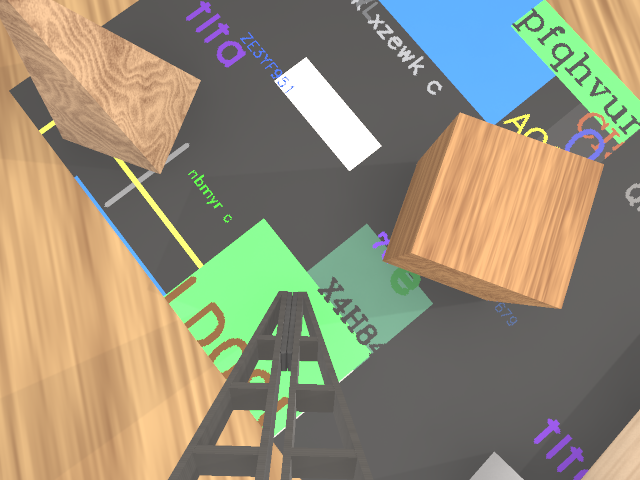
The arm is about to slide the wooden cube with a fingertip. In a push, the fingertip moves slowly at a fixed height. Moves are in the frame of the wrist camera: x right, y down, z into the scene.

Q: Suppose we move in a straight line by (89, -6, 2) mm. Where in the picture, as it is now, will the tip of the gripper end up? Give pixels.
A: (491, 287)

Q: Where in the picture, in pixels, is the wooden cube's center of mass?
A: (475, 220)

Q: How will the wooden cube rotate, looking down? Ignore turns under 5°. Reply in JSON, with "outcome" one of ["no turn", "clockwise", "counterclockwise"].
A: {"outcome": "counterclockwise"}

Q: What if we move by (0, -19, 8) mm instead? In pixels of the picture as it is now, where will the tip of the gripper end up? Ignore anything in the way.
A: (294, 257)

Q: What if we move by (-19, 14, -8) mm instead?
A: (247, 336)

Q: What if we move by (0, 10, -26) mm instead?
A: (287, 340)

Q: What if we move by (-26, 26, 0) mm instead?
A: (234, 359)

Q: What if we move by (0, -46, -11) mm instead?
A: (291, 194)
